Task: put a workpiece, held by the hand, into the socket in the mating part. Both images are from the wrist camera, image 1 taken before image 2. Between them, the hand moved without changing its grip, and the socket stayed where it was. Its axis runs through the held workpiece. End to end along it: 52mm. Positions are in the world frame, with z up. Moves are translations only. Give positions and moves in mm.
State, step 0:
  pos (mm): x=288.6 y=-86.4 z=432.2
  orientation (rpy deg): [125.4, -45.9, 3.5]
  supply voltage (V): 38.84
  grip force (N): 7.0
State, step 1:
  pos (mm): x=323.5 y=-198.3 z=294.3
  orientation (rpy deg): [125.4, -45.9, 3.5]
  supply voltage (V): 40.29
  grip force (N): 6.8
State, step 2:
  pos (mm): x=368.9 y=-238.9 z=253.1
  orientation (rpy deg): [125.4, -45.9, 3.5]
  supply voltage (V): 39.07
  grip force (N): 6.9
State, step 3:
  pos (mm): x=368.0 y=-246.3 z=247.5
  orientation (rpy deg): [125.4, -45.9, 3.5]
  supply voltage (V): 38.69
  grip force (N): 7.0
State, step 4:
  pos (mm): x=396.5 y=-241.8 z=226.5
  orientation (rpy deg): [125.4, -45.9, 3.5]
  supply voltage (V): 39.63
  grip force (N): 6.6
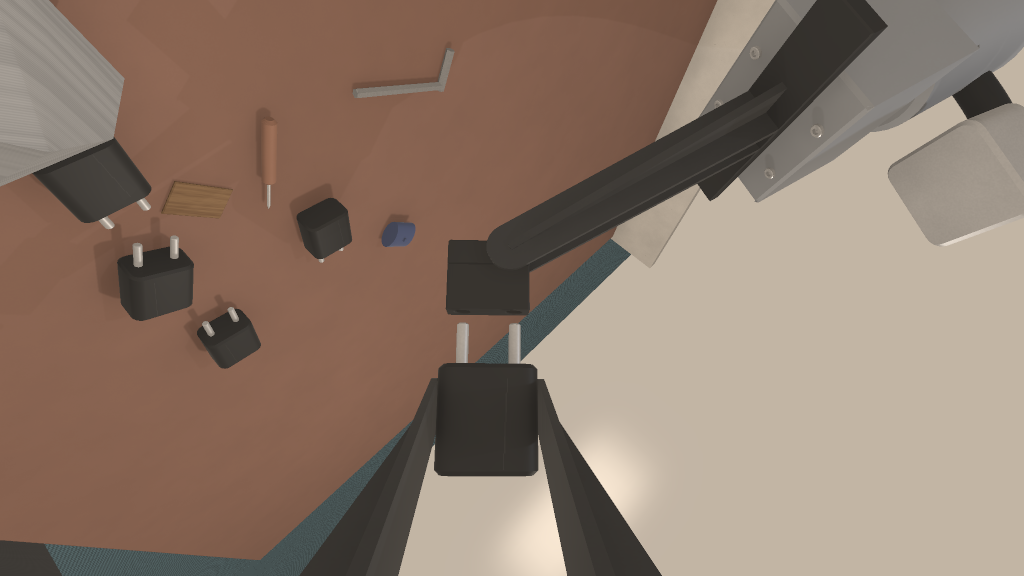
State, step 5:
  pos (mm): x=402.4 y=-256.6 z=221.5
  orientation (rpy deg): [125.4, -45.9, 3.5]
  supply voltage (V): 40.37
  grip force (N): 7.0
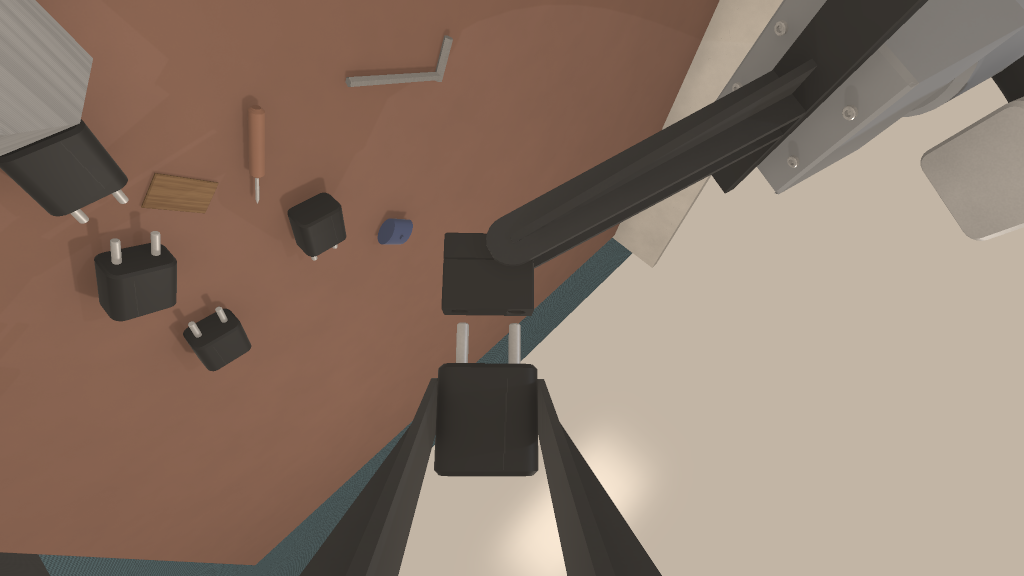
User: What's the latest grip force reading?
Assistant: 7.0 N
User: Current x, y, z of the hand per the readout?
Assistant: x=402.4 y=-256.6 z=221.5
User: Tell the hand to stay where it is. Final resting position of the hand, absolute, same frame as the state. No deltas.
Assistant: x=402.4 y=-256.6 z=221.5
